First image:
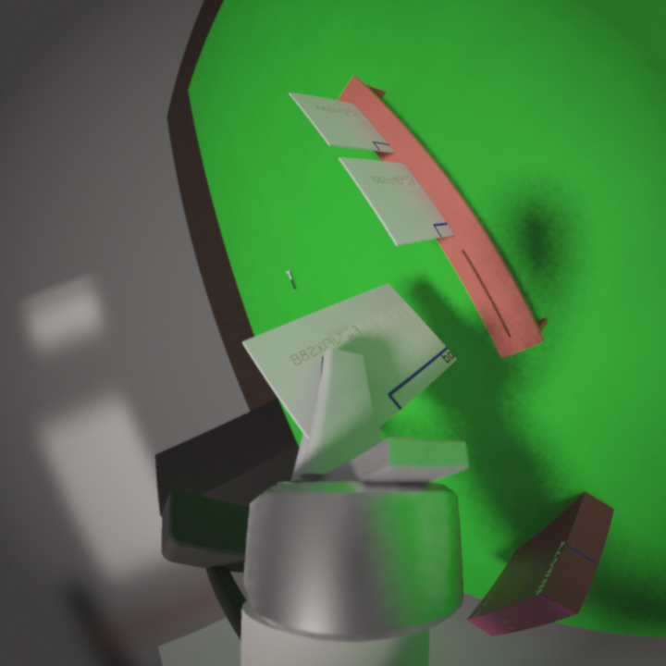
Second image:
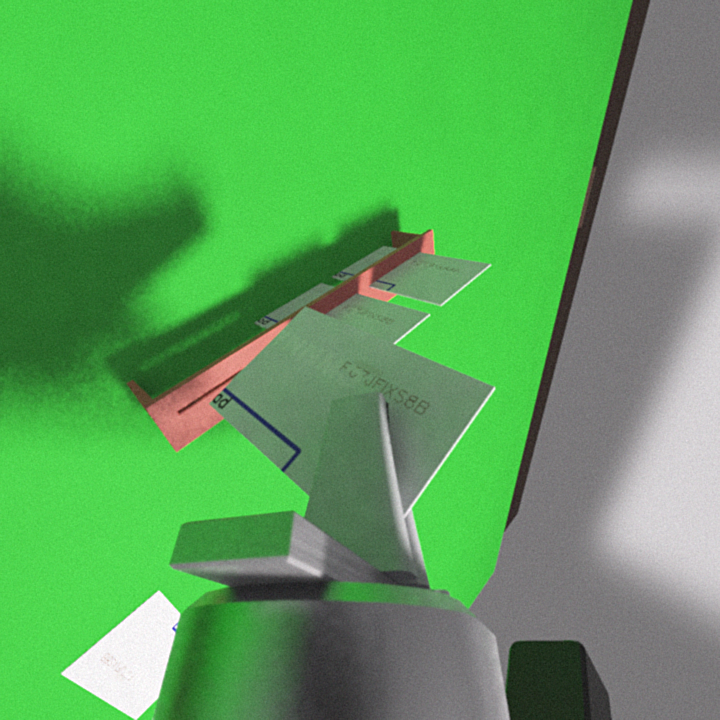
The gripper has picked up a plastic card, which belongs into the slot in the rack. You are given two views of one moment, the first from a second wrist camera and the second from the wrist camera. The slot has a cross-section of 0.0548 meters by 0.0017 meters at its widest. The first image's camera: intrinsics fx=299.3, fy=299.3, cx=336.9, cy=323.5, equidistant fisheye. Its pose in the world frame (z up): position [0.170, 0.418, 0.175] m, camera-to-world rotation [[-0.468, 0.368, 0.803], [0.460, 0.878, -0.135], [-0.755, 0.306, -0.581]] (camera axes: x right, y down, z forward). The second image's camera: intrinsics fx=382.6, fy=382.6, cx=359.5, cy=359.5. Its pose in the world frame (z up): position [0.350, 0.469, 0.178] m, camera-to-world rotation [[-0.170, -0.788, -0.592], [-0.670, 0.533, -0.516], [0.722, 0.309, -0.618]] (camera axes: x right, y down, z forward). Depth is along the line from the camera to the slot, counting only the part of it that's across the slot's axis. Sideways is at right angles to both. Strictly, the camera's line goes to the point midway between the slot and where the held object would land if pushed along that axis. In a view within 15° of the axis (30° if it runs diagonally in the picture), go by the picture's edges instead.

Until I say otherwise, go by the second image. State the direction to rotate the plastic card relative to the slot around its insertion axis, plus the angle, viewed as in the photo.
clockwise, 16°
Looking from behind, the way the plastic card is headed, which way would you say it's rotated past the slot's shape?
Counterclockwise.
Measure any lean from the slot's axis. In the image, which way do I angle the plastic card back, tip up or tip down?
Tip down
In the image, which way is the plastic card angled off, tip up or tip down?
Tip up
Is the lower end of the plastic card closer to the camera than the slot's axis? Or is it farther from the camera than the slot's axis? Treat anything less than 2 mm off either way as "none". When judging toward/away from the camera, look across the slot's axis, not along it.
closer
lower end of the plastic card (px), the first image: (421, 320)
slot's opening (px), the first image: (487, 293)
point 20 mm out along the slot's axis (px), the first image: (472, 302)
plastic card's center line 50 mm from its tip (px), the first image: (355, 360)
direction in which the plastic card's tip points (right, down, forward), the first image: [0.73, -0.33, 0.60]
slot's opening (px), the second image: (231, 378)
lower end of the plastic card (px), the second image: (259, 352)
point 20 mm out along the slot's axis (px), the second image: (253, 393)
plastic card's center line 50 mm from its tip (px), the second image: (345, 406)
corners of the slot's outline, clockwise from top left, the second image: (179, 410), (274, 348), (275, 351), (181, 413)
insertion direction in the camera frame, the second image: [-0.72, -0.31, 0.62]
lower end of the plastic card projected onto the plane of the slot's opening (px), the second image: (219, 331)
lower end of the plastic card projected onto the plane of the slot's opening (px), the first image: (451, 304)
